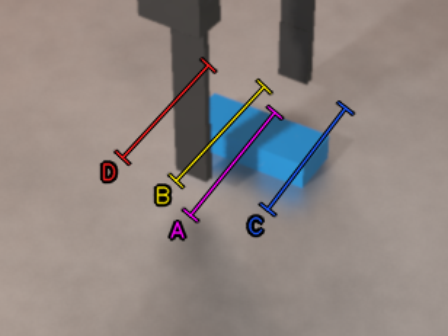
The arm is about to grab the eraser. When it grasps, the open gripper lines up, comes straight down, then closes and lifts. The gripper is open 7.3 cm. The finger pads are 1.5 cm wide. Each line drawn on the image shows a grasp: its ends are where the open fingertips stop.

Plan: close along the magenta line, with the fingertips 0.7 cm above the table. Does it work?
Yes.
